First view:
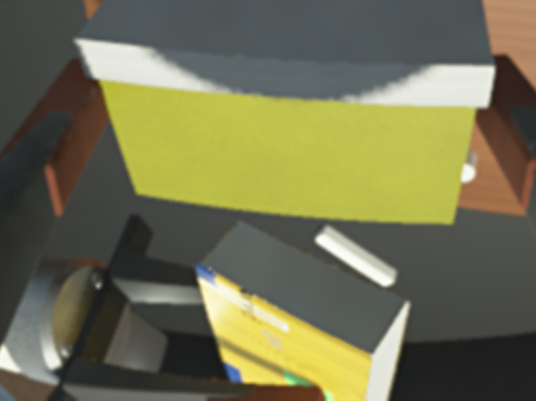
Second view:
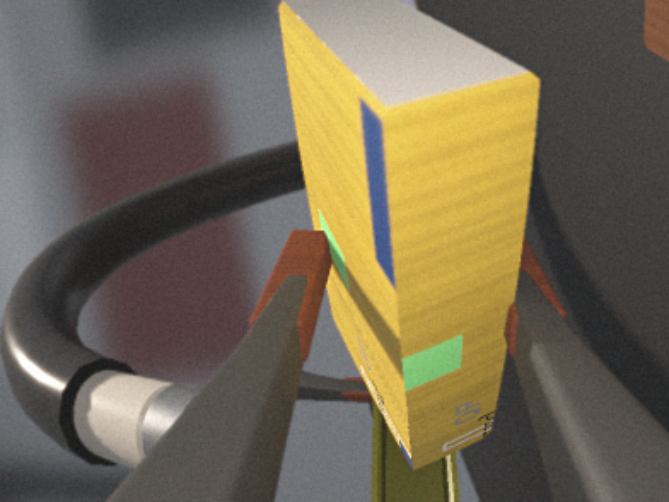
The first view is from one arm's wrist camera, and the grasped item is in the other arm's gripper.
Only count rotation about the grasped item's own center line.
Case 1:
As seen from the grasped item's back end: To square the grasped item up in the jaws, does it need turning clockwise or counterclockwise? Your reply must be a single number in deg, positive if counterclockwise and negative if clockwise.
-24

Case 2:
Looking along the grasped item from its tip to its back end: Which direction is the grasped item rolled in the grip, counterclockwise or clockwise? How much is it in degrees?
24° clockwise

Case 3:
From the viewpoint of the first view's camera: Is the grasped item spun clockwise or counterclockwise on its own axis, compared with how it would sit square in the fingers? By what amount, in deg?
24° clockwise

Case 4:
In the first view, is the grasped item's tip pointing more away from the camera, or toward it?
Toward
